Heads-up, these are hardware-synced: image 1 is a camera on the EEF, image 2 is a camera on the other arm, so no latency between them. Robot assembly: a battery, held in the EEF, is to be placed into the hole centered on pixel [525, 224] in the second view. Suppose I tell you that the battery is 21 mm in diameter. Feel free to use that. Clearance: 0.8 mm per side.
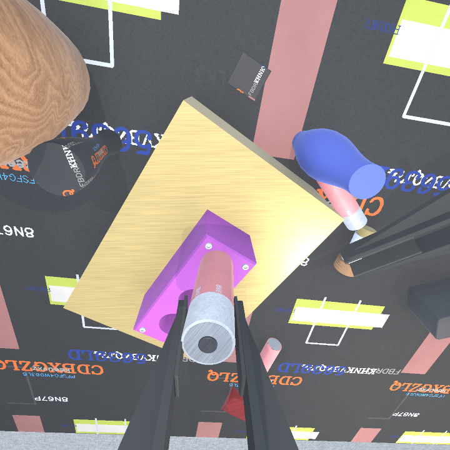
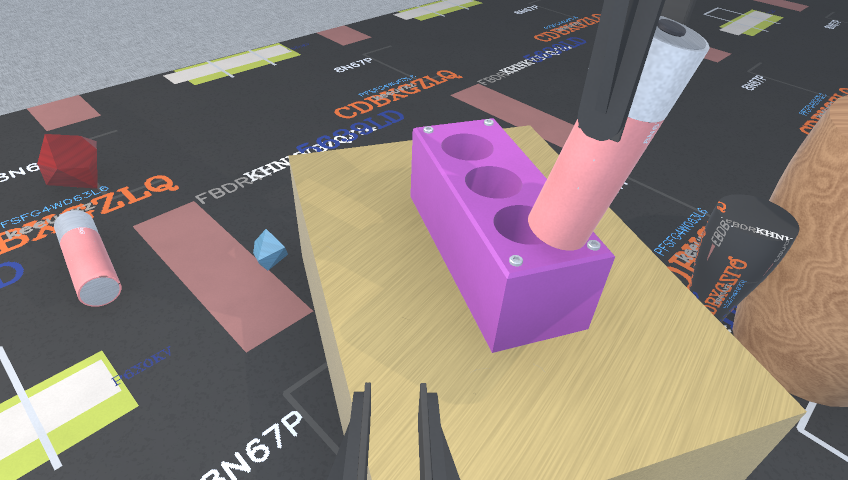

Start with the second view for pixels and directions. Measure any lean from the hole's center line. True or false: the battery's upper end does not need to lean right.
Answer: true
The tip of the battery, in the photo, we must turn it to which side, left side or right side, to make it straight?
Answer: right
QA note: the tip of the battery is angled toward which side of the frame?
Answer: Left
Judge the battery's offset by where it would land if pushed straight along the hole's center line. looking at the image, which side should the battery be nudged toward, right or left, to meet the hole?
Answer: left
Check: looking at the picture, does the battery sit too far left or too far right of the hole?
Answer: Too far right
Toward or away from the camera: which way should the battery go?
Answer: Away from the camera
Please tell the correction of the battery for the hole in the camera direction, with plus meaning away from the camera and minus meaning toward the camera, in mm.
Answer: +4 mm
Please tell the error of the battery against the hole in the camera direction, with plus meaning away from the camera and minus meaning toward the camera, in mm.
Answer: -4 mm
